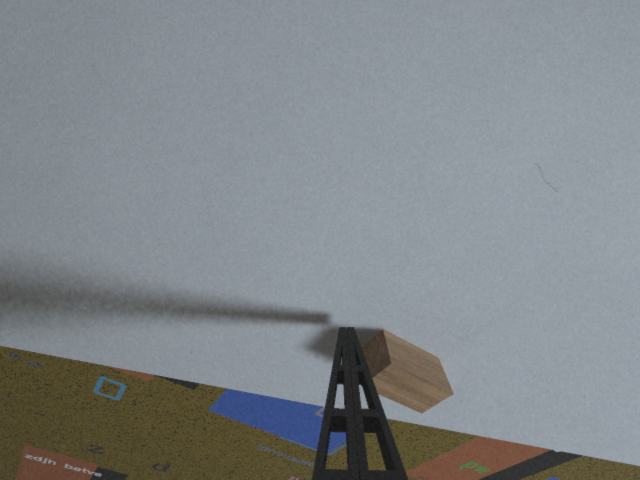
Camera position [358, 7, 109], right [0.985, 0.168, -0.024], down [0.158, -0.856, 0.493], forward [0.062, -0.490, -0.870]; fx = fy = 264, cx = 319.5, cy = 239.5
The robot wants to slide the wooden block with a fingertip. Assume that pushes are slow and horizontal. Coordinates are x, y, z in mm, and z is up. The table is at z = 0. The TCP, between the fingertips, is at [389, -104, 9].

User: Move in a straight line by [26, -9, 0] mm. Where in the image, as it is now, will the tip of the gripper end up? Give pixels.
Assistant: [387, 349]

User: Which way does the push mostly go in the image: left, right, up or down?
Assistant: right

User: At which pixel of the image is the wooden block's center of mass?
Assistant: [402, 371]

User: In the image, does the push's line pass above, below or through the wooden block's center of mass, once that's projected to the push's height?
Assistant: Above it

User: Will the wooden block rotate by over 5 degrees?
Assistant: Yes
